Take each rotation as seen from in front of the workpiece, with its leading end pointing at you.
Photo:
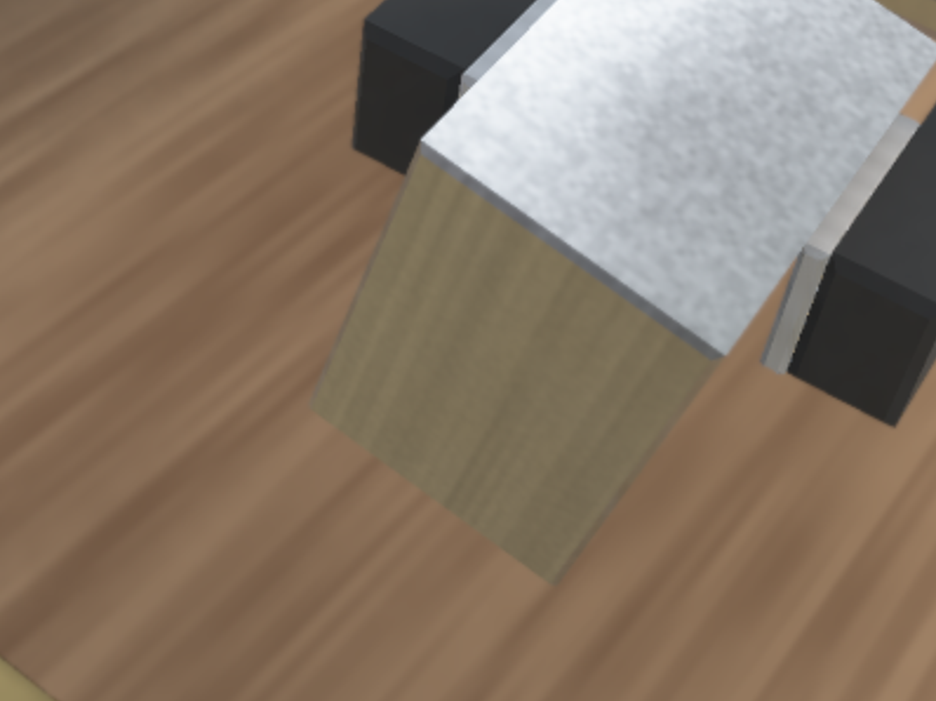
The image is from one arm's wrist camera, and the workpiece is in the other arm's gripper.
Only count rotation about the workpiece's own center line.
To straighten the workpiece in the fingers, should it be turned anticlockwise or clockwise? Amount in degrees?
anticlockwise, 12°
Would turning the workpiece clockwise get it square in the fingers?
no
